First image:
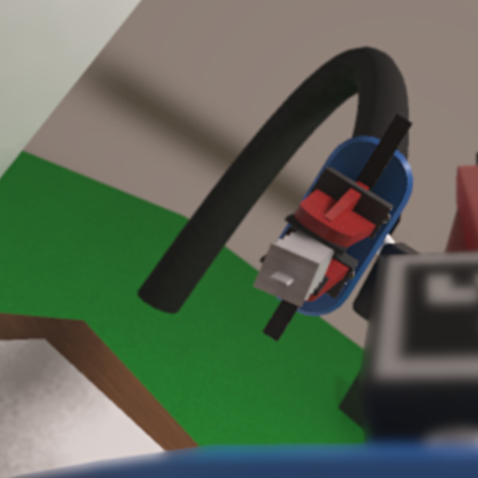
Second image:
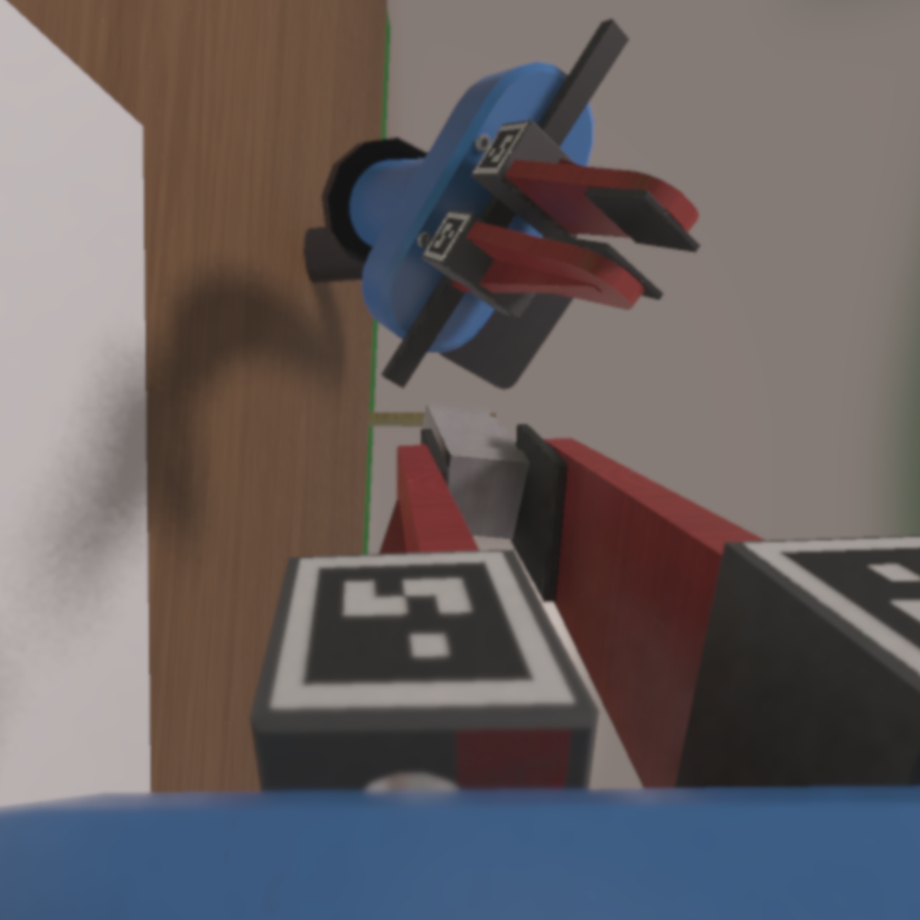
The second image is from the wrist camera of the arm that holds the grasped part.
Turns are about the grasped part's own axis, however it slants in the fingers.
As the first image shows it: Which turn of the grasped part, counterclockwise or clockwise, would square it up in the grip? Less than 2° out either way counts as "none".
Clockwise
